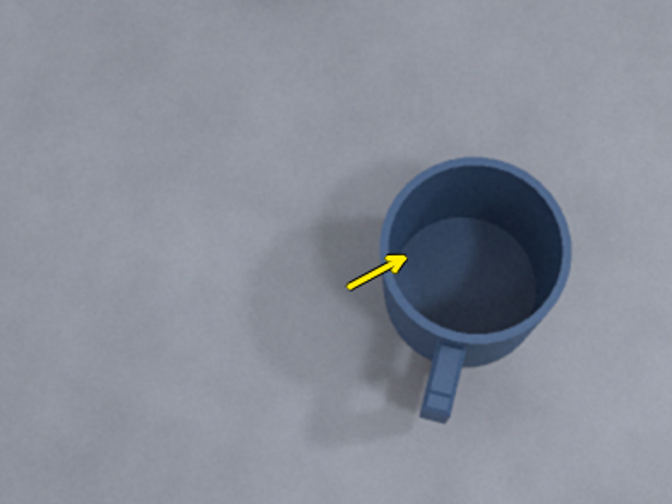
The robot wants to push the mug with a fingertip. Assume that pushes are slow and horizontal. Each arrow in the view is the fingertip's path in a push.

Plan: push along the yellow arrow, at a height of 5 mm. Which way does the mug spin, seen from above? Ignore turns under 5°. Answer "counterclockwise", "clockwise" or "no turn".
clockwise
